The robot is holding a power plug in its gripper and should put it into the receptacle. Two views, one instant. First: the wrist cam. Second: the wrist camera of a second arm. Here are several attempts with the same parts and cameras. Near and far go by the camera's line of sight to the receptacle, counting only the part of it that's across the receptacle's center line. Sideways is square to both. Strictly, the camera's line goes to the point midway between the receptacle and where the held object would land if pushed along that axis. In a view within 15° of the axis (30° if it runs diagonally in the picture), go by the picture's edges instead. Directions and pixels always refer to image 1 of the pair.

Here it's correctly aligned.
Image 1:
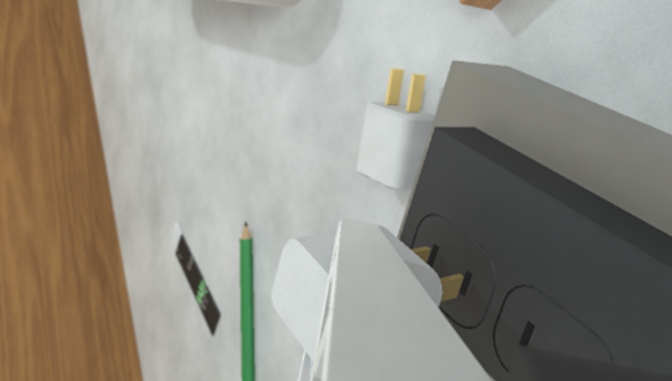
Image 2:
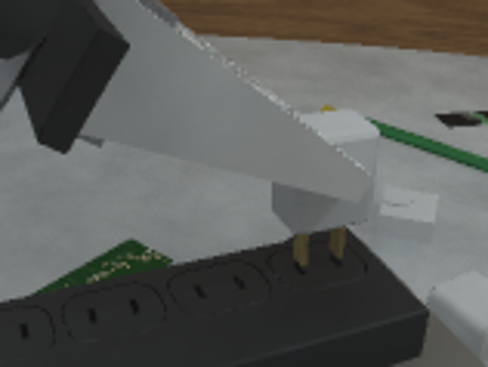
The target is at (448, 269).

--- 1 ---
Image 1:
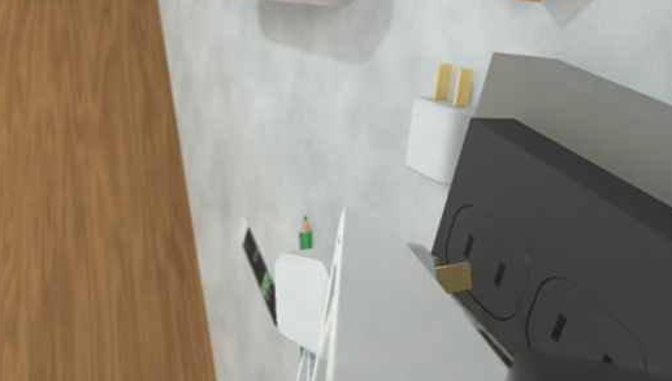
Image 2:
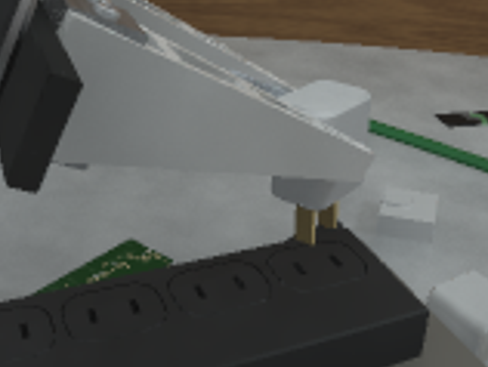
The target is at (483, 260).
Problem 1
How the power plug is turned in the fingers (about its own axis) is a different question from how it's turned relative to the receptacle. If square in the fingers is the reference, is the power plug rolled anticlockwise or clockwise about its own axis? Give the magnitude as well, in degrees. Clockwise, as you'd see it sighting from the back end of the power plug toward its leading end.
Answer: anticlockwise, 29 degrees
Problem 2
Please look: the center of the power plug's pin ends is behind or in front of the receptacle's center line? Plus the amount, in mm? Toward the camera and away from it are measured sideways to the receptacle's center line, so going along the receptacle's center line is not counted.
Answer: behind, 1.3 mm
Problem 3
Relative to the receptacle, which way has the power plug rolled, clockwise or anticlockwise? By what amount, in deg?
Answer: anticlockwise, 29 degrees
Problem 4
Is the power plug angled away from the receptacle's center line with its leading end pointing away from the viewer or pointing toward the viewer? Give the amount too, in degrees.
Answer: toward, 1 degree
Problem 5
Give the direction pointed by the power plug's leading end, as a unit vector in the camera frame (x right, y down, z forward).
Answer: [0.86, 0.03, 0.51]

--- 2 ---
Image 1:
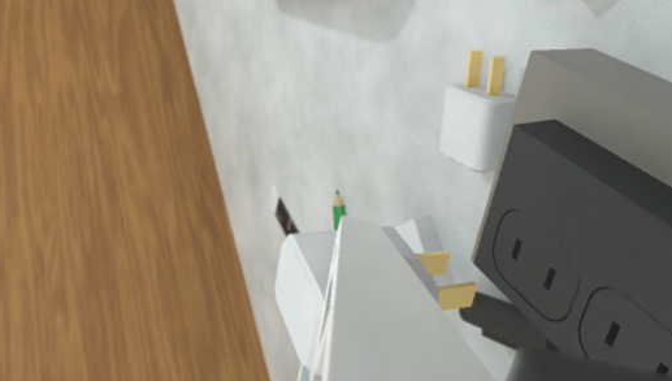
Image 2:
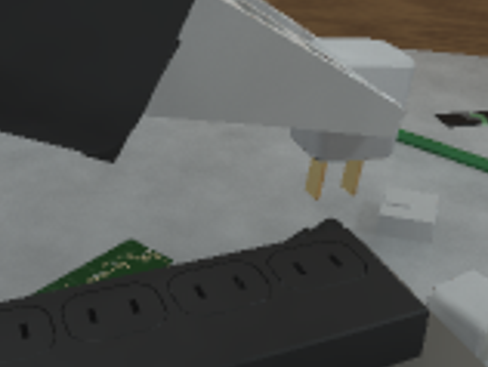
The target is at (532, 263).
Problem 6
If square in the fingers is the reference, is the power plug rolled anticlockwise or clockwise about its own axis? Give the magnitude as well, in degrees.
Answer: clockwise, 1 degree
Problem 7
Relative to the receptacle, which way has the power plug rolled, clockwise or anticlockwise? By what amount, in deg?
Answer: anticlockwise, 3 degrees
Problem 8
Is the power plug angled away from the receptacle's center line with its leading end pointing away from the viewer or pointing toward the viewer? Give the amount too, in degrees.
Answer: toward, 2 degrees
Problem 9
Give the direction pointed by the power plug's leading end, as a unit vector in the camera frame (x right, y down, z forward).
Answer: [0.90, 0.05, 0.42]

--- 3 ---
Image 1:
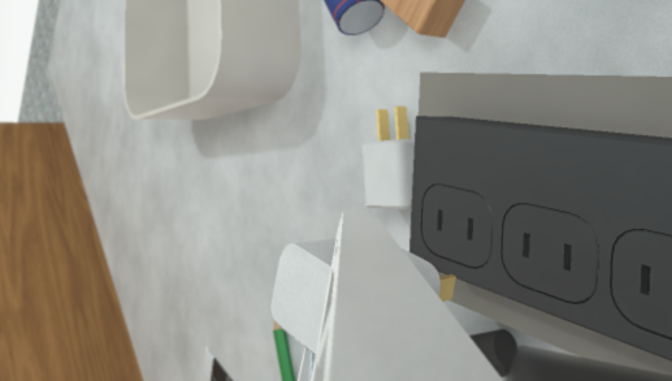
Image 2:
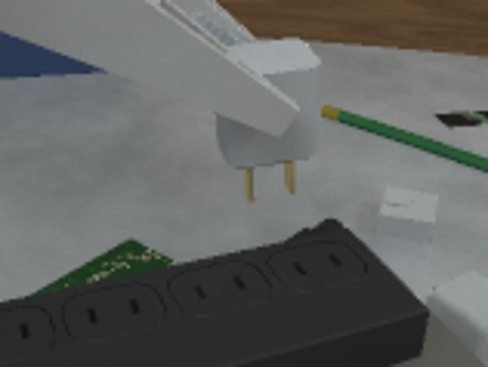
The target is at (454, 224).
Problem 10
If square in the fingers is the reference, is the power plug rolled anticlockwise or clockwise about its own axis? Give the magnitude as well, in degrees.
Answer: anticlockwise, 11 degrees
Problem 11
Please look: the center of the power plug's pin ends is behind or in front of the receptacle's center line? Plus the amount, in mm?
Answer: in front, 9.1 mm
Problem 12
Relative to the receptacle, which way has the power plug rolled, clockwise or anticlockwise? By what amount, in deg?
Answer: clockwise, 8 degrees
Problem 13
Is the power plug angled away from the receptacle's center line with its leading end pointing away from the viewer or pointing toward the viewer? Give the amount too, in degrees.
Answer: away, 6 degrees
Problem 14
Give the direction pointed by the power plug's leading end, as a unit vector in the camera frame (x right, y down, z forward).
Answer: [0.71, 0.12, 0.69]

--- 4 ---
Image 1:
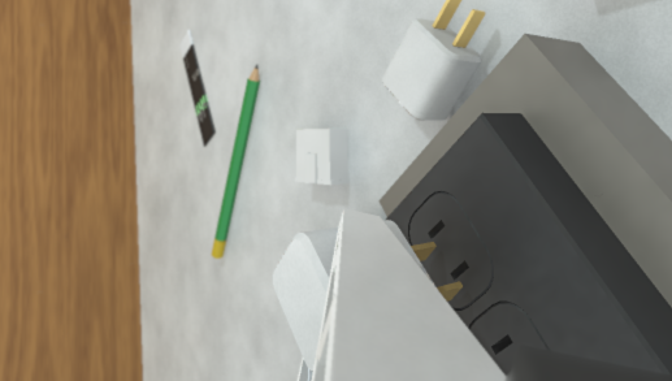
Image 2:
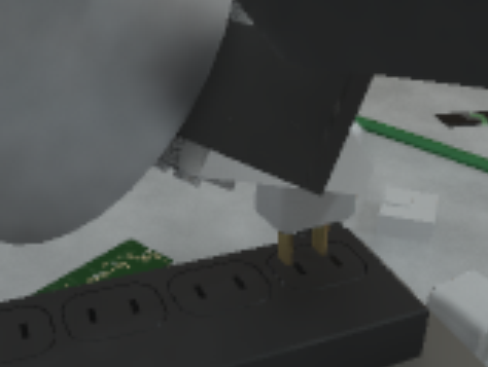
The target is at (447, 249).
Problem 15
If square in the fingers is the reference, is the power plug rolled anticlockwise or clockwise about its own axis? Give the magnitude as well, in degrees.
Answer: clockwise, 20 degrees
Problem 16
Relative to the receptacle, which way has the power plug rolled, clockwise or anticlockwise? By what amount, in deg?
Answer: anticlockwise, 6 degrees
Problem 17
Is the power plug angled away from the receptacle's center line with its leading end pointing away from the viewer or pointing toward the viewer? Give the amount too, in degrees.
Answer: 0 degrees
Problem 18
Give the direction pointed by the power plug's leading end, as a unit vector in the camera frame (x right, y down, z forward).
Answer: [0.78, 0.06, 0.63]

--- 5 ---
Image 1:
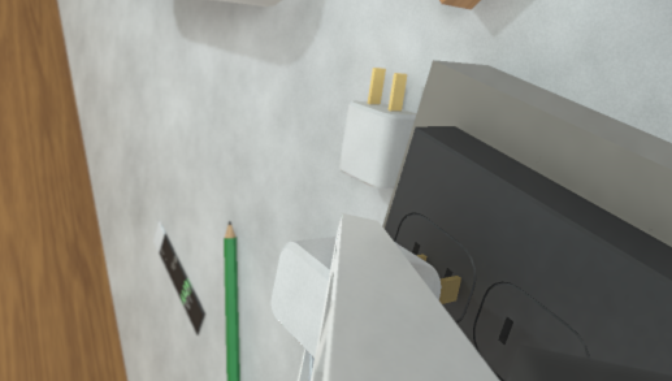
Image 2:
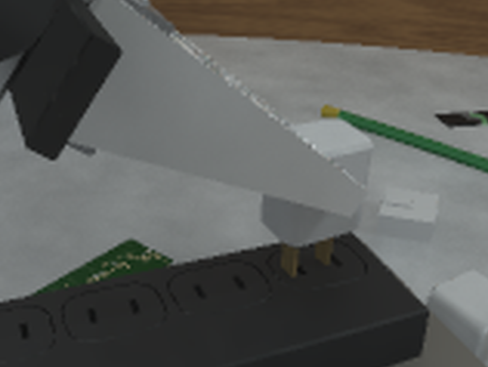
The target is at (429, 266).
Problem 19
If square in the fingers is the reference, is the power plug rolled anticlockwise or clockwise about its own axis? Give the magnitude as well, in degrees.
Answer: anticlockwise, 8 degrees
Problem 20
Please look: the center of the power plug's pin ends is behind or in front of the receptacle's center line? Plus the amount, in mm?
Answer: in front, 3.0 mm
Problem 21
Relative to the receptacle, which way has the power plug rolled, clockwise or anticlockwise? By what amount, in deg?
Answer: anticlockwise, 8 degrees
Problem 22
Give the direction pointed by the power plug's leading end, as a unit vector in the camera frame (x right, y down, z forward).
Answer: [0.76, 0.10, 0.64]
